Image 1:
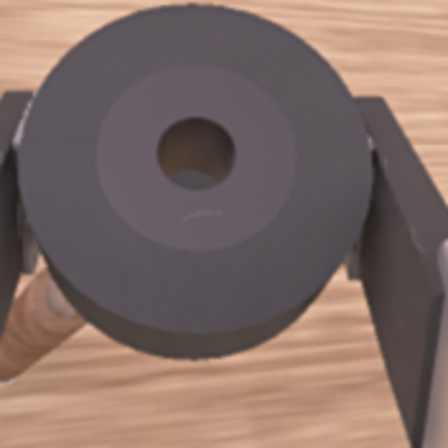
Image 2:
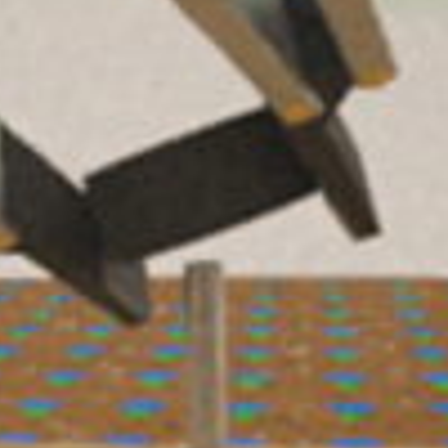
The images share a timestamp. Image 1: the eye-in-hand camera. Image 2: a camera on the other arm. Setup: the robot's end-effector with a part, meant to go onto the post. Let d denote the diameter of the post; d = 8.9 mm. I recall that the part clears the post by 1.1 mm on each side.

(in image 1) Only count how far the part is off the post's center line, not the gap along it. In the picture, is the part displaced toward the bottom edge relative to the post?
No

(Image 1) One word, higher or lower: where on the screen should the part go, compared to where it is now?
lower

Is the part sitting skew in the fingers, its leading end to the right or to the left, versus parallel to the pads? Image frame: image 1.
Left

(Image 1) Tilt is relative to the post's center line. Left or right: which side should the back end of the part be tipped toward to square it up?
Right

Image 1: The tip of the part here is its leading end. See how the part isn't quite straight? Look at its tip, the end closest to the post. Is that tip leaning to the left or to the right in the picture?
Right
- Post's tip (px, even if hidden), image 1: [147, 220]
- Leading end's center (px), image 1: [190, 202]
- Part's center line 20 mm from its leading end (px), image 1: [196, 155]
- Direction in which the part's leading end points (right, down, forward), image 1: [-0.04, 0.46, 0.89]
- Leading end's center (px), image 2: [221, 225]
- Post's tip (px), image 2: [203, 263]
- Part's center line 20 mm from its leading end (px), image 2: [188, 139]
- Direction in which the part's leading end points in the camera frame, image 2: [0.36, 0.92, 0.17]
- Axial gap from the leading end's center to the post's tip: 8.5 mm
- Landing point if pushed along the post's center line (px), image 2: [222, 263]
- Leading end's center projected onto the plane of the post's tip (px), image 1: [171, 219]
